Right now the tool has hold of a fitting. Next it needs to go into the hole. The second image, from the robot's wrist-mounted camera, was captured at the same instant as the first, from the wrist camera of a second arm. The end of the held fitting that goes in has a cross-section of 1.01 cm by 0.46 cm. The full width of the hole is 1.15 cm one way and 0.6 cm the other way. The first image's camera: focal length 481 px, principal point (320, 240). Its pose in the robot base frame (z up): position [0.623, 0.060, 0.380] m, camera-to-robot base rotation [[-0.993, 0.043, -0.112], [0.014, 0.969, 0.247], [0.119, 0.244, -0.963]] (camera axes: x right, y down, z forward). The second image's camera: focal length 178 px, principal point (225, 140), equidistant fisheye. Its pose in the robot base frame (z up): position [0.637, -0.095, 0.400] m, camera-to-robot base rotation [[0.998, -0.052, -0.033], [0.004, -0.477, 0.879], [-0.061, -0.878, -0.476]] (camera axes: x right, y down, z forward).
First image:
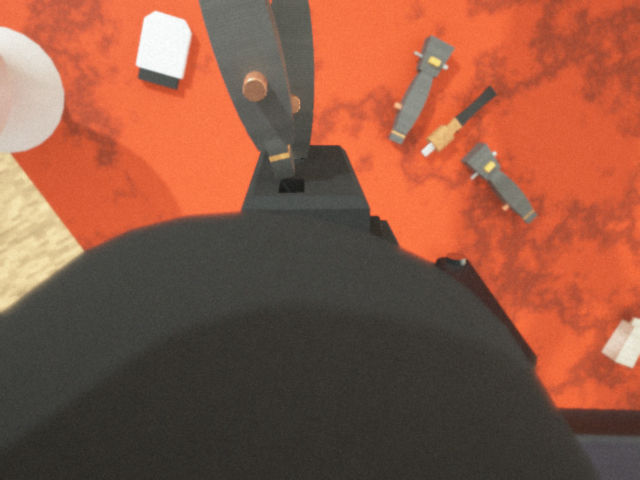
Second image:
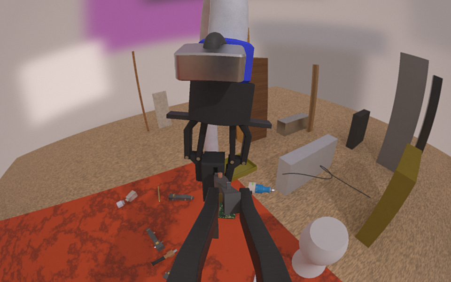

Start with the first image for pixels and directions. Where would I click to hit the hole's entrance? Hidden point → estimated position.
(291, 185)
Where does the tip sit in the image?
(285, 169)
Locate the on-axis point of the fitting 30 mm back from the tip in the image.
(248, 43)
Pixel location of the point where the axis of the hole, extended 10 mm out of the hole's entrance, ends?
(290, 143)
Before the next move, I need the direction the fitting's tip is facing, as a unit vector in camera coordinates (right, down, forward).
[0.22, 0.78, 0.58]
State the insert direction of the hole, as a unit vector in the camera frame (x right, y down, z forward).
[0.00, 0.92, 0.38]
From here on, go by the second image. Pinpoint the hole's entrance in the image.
(215, 171)
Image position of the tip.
(216, 176)
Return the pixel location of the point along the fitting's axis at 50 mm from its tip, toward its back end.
(225, 192)
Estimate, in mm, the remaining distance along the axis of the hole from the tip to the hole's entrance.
2.8 mm
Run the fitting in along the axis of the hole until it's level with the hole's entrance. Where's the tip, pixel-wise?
(216, 175)
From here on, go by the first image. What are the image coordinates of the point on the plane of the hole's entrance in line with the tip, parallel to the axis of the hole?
(285, 180)
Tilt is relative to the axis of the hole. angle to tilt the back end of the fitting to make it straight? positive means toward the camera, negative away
-13°
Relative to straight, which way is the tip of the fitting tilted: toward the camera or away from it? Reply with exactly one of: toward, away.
away
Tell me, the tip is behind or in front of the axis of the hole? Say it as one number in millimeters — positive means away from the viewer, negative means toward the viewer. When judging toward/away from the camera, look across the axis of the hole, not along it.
5.2
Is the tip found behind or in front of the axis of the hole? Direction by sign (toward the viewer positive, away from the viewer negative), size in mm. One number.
-5.2
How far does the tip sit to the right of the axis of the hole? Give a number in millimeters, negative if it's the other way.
-1.4
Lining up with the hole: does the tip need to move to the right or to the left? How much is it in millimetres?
Right, 1.4 mm
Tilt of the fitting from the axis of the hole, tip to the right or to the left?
Right
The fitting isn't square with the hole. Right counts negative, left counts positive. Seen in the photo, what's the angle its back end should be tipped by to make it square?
-14°
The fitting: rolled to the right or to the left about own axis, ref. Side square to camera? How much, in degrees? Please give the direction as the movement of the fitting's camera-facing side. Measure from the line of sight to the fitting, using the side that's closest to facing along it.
Left, 7 deg
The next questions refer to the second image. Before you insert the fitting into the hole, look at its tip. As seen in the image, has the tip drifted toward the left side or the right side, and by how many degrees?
The left side, 12 degrees
